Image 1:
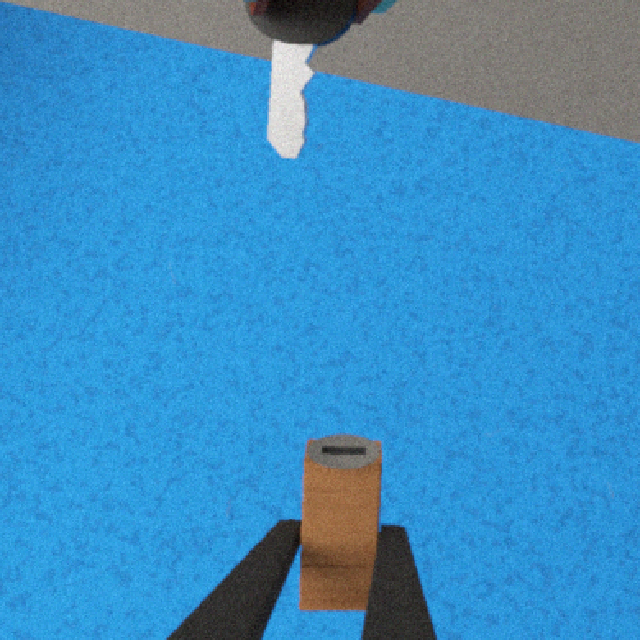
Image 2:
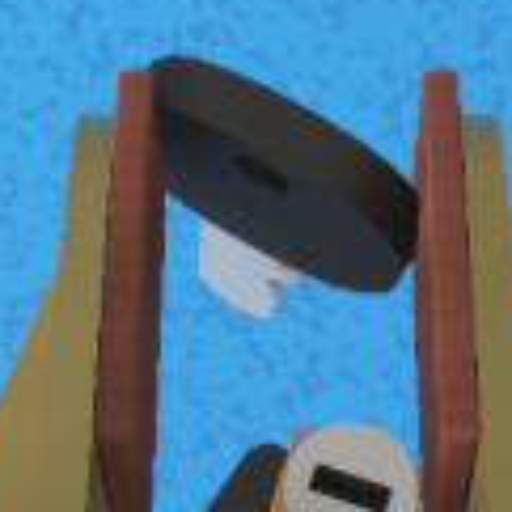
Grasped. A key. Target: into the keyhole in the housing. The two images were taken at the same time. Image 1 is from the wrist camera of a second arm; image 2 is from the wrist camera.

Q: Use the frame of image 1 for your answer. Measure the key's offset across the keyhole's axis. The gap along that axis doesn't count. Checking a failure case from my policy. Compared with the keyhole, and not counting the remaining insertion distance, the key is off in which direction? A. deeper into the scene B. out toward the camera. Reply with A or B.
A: A
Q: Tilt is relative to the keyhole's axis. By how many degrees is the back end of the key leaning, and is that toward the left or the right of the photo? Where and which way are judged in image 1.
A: 2°, toward the right.
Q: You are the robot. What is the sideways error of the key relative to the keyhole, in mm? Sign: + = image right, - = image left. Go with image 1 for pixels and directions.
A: -12 mm
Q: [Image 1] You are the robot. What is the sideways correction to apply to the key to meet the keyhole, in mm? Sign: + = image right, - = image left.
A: +12 mm
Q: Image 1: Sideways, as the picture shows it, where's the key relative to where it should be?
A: Too far left
